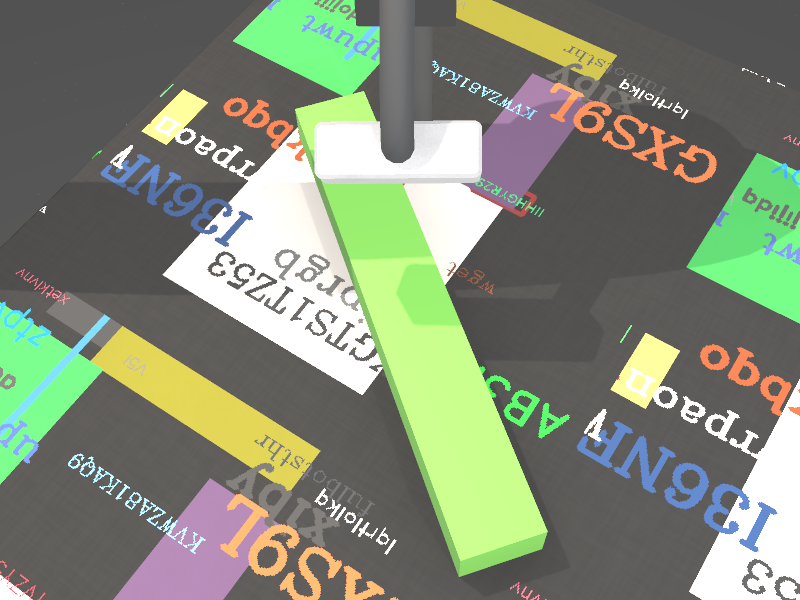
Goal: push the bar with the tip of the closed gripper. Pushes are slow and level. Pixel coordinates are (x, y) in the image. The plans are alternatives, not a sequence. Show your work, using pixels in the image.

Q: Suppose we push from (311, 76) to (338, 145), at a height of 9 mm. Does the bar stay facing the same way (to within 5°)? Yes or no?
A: Center of mass: (406, 306)
Looking along the push, its line passes 2 mm right of the center of mass.
That leaves almost no lever to turn it.
Answer: Yes

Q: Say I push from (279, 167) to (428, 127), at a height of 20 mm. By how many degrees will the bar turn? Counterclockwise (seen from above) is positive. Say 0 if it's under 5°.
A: Center of mass: (406, 306)
Looking along the push, its line passes 98 mm left of the center of mass.
Pushing on the left turns it clockwise.
Answer: -27

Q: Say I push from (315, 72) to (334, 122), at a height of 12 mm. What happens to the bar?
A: Center of mass: (406, 306)
The line of the push goes through the center of mass.
That leaves almost no lever to turn it.
Answer: It slides along with almost no turn.
